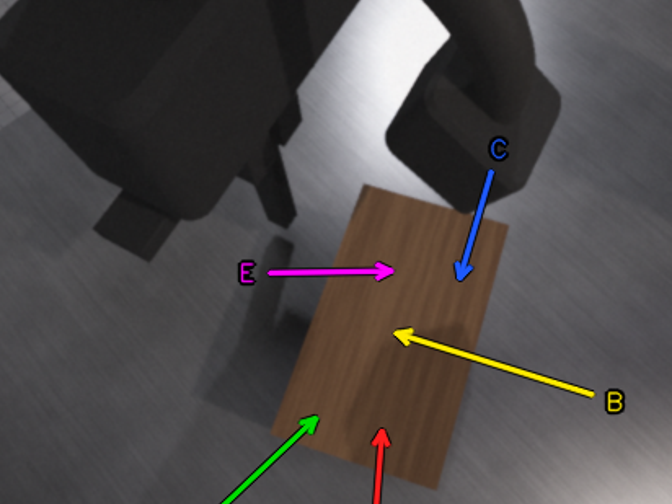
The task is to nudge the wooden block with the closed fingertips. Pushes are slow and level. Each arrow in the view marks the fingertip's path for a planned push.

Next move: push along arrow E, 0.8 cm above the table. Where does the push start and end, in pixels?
From (270, 272) to (390, 271)

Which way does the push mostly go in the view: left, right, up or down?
right

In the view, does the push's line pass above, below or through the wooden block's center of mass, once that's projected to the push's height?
Above it

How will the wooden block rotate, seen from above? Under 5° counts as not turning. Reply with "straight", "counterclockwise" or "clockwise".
clockwise
